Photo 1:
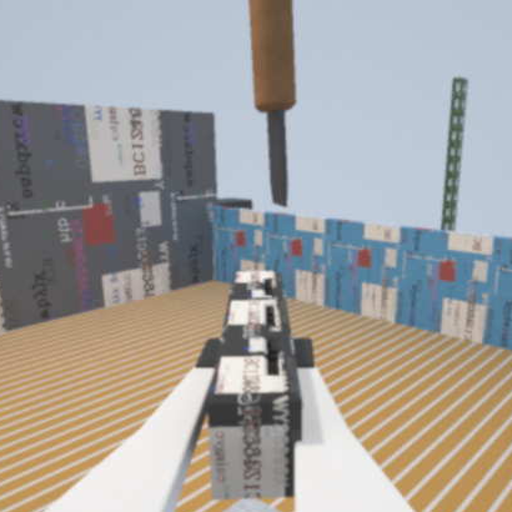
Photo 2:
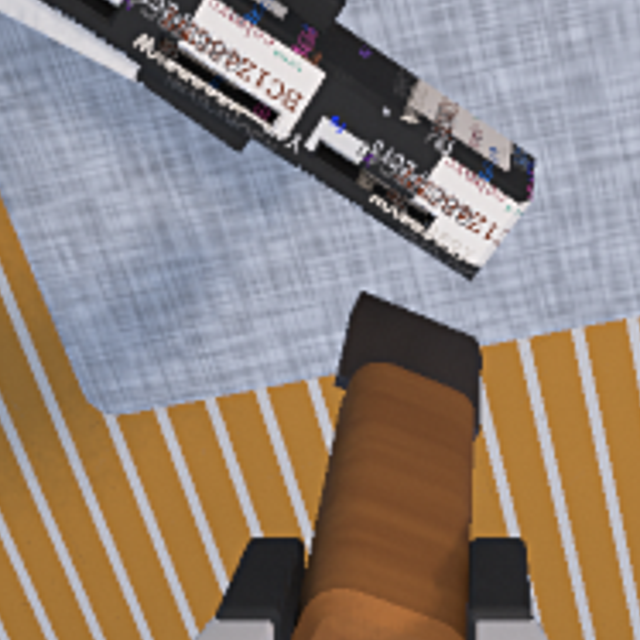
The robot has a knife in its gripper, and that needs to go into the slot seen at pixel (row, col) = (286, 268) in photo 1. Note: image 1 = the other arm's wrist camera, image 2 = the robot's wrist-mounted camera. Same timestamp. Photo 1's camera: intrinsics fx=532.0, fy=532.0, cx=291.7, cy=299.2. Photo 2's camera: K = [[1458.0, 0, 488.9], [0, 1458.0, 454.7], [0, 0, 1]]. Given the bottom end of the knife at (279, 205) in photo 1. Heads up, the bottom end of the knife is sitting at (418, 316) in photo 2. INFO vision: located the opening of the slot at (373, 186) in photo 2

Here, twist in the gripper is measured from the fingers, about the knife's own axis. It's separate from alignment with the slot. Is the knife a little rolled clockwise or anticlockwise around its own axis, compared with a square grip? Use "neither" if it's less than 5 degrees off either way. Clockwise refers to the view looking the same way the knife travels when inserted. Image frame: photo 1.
clockwise
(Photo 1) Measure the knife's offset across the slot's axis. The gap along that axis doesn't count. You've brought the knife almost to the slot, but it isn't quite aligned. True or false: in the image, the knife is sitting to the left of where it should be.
False
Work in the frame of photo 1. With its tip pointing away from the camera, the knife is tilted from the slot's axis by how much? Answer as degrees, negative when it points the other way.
-1.7
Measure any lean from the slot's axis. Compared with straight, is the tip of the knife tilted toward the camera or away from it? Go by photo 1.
The tip is tilted 1.7° toward the camera.
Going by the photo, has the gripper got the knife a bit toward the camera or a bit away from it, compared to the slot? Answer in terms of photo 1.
A bit away from the camera, 17.1 mm.
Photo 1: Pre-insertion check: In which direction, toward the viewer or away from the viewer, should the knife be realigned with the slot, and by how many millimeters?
Toward the viewer, 17.1 mm
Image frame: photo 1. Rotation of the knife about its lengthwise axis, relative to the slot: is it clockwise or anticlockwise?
anticlockwise
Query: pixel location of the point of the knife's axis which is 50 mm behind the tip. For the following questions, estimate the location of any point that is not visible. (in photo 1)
(273, 72)
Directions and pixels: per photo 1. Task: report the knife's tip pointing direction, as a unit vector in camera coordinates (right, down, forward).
[0.04, 0.97, 0.26]
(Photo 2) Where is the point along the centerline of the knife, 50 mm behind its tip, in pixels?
(402, 450)
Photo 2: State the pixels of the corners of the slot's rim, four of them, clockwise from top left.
(322, 143), (432, 216), (423, 228), (314, 156)
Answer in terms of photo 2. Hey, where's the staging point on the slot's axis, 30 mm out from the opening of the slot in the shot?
(352, 244)
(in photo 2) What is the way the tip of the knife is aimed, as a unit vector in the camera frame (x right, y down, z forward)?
[0.01, -0.49, 0.87]
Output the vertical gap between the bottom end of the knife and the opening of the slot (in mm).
29.6 mm
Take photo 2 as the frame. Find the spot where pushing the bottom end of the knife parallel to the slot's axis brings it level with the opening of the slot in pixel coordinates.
(432, 254)
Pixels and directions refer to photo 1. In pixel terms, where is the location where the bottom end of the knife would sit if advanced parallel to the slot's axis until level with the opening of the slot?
(279, 275)
